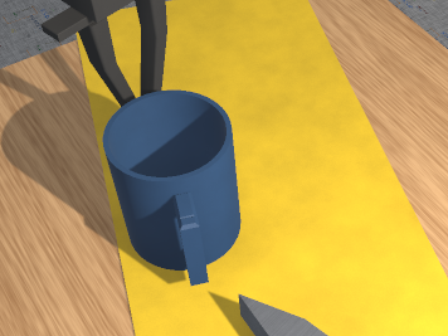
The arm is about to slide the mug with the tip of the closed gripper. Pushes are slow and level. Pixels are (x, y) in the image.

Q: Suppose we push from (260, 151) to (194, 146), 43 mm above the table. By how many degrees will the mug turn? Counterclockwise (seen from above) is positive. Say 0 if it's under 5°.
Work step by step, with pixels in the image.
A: In the image, it goes mostly left.
The center of mass is at (179, 195).
The push's line passes above the center of mass.
Pushing left, above the center of mass, turns it counterclockwise.
Answer: 36
